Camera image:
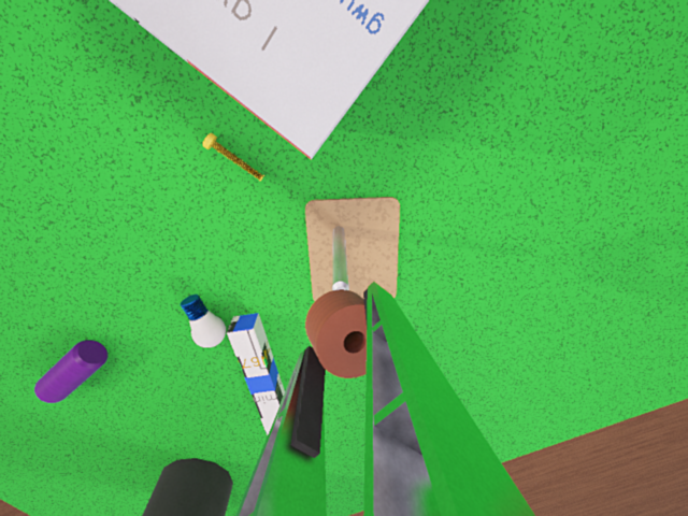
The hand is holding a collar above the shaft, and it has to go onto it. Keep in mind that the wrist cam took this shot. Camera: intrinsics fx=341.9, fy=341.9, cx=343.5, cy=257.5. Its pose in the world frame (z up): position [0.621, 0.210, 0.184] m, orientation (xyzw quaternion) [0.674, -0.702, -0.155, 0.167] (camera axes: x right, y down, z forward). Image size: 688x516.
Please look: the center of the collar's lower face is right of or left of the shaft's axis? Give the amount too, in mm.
1 mm left
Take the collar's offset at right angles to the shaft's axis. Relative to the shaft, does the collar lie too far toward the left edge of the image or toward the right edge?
It lies too far toward the left edge.
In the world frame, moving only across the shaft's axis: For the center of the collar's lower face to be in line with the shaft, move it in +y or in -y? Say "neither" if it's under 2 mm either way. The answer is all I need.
neither
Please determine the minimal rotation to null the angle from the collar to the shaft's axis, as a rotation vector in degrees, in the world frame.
[-17, -14, 0]
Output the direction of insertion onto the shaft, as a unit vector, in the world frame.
[0.00, 0.00, -1.00]
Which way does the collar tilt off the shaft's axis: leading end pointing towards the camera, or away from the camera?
Away
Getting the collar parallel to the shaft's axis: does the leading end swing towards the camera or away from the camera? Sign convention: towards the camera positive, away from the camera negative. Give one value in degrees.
+15.1
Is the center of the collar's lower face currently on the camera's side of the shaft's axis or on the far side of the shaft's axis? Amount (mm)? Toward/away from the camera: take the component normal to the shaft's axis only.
0 mm
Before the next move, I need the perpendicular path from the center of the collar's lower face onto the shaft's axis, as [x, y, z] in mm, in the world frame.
[0.4, -1.2, 0.0]
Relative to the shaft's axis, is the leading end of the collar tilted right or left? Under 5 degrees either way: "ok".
Left
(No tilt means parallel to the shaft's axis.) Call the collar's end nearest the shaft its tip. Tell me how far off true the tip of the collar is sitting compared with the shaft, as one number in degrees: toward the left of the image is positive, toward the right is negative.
16.1°
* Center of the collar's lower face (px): (338, 321)
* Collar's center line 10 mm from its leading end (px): (347, 332)
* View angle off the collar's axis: 26.7 degrees
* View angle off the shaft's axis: 31.8 degrees
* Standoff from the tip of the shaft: 20 mm
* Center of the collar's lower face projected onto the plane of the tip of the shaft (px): (337, 291)
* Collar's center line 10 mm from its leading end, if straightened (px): (338, 340)
